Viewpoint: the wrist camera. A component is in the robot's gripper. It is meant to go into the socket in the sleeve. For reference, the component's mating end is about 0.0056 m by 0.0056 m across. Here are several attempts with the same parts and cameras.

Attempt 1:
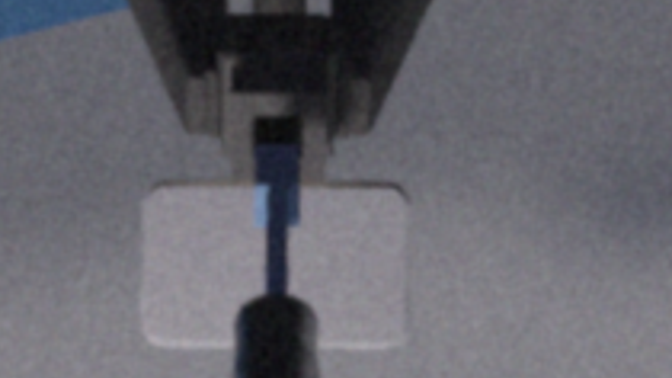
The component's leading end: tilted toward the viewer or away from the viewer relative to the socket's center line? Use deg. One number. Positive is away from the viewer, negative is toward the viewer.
0
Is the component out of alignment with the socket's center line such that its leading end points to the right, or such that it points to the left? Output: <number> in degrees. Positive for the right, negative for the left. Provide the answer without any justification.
0
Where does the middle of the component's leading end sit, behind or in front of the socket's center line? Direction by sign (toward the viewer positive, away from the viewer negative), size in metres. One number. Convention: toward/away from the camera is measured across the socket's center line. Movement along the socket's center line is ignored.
0.0000
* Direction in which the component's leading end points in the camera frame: [-0.01, -0.45, 0.89]

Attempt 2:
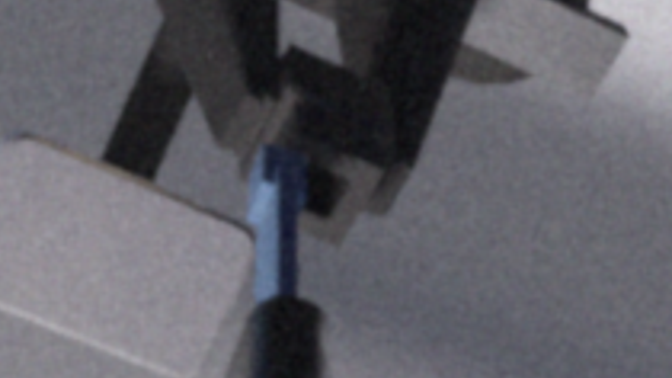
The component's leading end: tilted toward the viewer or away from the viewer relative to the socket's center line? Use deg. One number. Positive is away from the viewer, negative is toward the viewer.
0
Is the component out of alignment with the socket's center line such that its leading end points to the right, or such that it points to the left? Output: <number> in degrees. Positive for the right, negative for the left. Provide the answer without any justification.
0
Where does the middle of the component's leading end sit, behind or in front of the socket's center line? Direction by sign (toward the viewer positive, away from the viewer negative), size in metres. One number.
+0.0038
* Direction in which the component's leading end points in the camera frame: [-0.01, -0.45, 0.89]

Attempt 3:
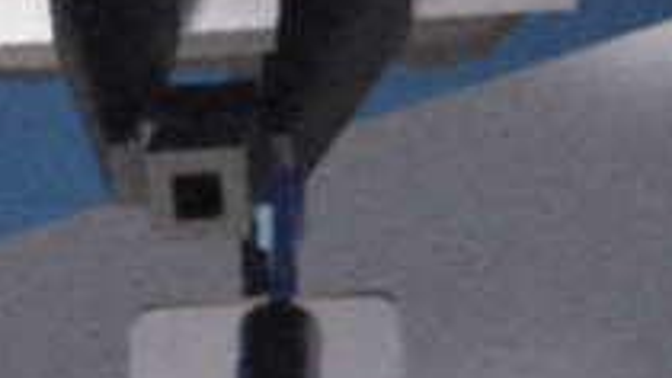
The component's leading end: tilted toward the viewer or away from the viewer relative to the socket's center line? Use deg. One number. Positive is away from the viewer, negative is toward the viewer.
-4
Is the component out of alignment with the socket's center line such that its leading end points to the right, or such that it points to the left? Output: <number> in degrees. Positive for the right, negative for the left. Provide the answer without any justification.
0
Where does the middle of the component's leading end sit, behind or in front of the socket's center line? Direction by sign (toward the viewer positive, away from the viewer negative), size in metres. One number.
+0.0032
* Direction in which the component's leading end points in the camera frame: [0.00, -0.41, 0.91]

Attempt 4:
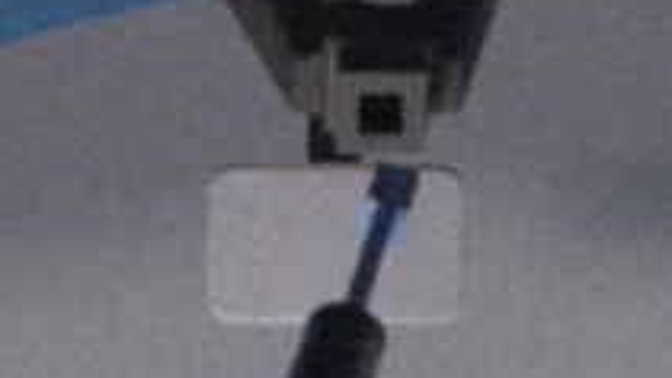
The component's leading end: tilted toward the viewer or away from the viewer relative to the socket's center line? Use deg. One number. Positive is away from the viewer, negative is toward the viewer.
+4
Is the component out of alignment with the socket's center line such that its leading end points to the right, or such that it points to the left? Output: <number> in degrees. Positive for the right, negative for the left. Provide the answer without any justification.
+11
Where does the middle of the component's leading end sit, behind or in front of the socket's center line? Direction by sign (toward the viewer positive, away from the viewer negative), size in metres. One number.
+0.0035
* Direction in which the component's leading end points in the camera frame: [0.19, -0.42, 0.89]

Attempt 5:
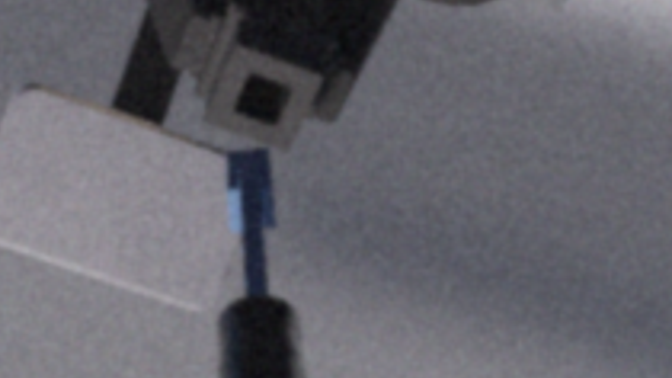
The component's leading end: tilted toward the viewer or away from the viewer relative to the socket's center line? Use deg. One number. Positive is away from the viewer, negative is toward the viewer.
+2
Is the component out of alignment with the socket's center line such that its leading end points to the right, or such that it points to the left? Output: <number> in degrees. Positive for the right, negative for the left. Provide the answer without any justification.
-3
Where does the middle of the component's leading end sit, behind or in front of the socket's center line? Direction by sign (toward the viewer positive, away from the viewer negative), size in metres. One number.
0.0000
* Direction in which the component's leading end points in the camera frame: [-0.06, -0.45, 0.89]

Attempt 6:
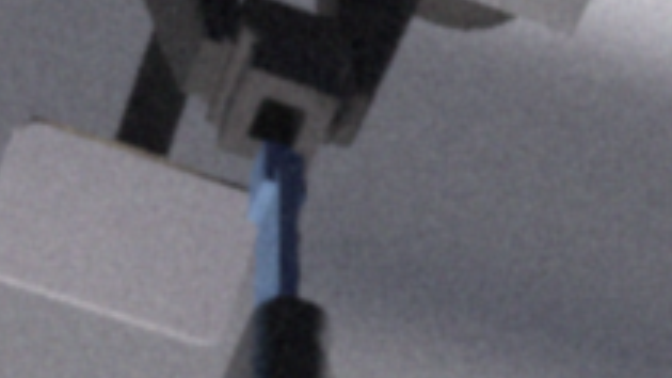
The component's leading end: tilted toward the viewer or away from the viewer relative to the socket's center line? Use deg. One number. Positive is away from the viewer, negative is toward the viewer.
0
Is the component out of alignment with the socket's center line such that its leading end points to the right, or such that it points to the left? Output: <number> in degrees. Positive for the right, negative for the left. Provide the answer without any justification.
0
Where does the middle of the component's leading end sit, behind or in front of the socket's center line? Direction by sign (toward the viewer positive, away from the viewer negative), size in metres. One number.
+0.0002
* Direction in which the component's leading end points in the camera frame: [-0.01, -0.45, 0.89]
